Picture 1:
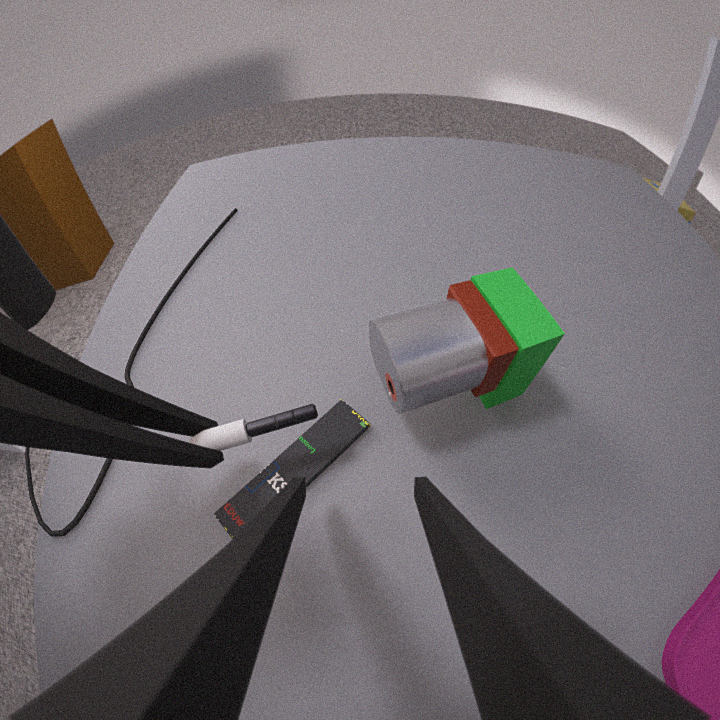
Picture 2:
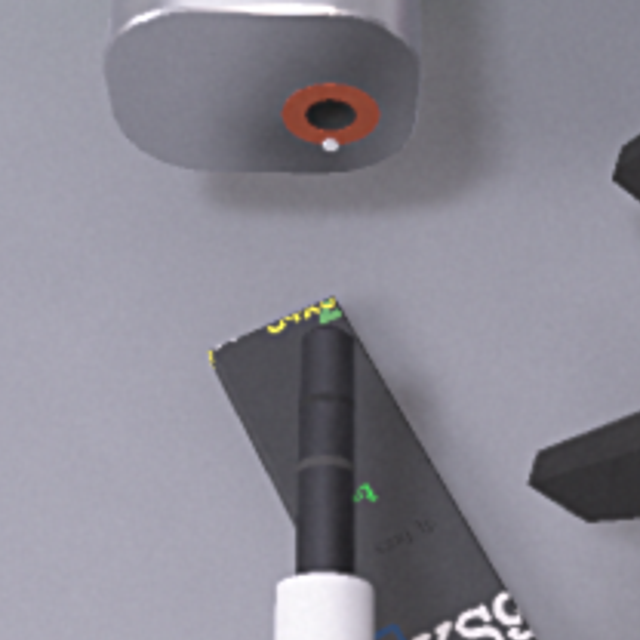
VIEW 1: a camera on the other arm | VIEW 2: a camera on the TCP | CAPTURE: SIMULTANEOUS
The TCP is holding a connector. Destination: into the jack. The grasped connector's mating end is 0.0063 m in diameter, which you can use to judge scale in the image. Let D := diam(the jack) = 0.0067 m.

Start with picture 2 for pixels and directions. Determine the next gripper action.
It's lined up and straight, so guide it straight in.
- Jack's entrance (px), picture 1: (391, 387)
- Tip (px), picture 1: (316, 410)
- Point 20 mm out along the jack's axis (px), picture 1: (345, 401)
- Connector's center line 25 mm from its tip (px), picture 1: (258, 427)
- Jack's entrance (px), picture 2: (330, 115)
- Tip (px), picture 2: (327, 334)
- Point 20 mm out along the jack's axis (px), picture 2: (328, 245)
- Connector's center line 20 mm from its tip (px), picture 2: (325, 497)
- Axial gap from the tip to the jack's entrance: 32.1 mm
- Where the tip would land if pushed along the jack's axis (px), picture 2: (331, 115)
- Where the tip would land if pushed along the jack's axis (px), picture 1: (391, 387)
